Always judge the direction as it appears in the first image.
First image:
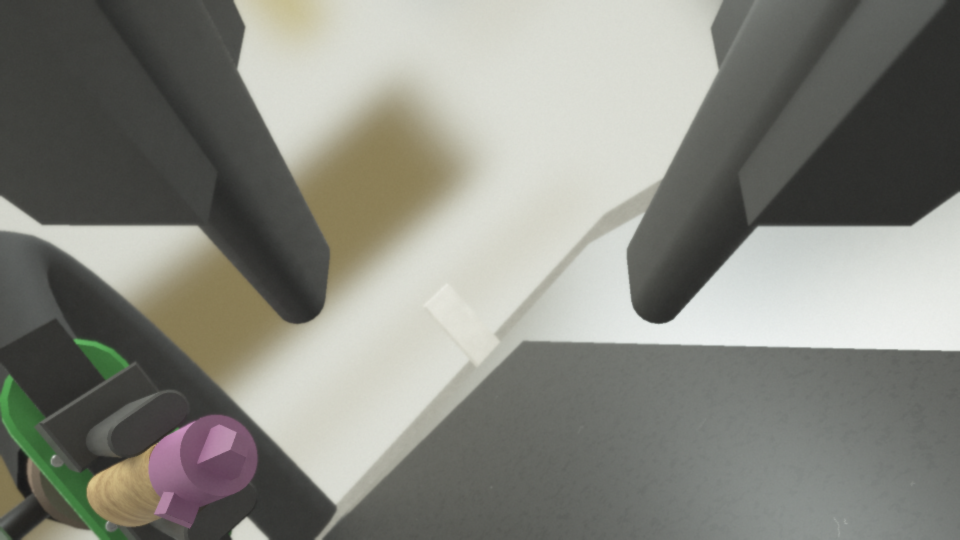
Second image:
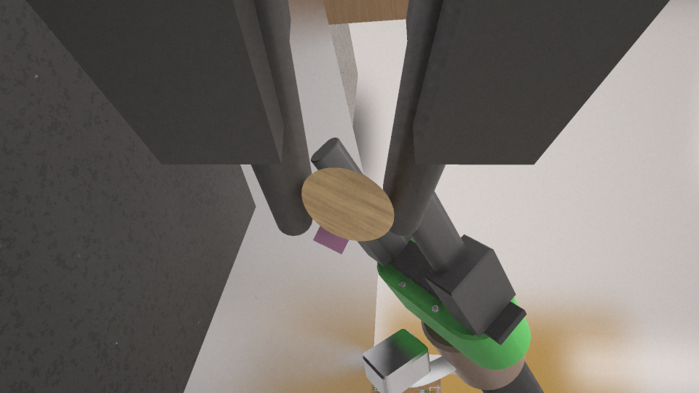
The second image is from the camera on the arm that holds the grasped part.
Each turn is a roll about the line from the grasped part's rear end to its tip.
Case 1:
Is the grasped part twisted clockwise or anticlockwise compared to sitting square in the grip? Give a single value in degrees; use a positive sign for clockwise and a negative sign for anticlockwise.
-26.3
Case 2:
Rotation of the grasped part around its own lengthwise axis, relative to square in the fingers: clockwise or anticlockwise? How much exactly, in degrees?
26.3° anticlockwise
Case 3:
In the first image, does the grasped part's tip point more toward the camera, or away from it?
Toward
